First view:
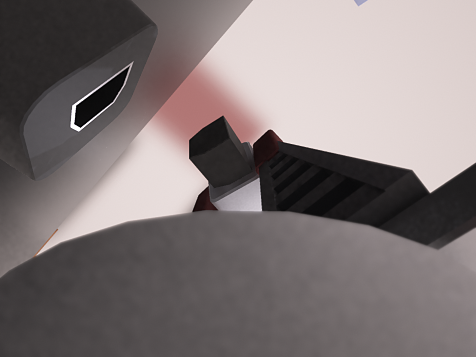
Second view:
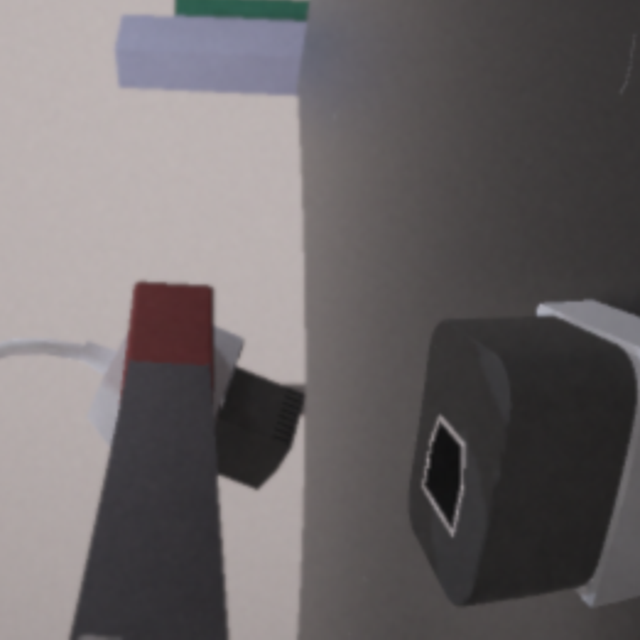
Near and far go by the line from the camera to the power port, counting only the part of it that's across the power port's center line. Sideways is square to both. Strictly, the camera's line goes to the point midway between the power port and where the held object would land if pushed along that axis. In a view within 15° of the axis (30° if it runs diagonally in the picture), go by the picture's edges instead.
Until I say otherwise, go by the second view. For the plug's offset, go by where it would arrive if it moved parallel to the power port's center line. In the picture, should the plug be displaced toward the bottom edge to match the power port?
Yes
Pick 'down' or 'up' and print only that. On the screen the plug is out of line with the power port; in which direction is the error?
up
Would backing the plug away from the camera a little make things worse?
Yes
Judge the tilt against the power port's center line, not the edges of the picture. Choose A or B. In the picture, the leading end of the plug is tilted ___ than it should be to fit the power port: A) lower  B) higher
A
